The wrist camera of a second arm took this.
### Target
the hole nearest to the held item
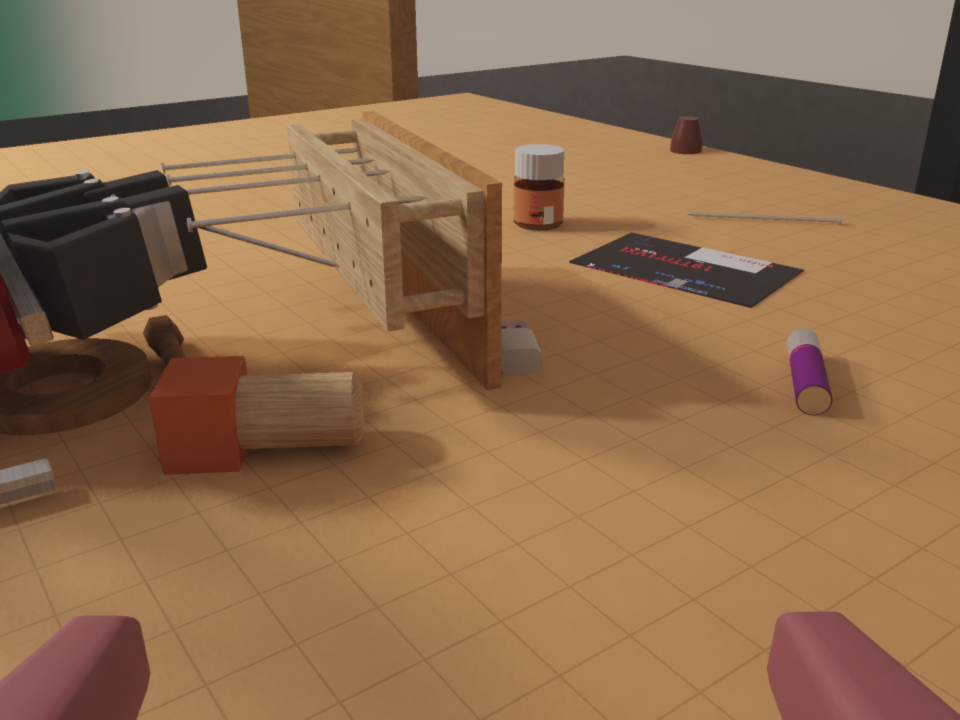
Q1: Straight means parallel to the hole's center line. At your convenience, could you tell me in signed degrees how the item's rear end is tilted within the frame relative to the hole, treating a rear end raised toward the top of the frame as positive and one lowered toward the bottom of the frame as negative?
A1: +24°
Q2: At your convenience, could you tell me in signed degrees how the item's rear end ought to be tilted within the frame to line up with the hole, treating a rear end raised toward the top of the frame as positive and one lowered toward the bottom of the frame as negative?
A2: -24°
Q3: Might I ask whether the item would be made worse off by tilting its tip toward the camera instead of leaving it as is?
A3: Yes
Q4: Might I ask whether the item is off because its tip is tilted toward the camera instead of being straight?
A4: Yes
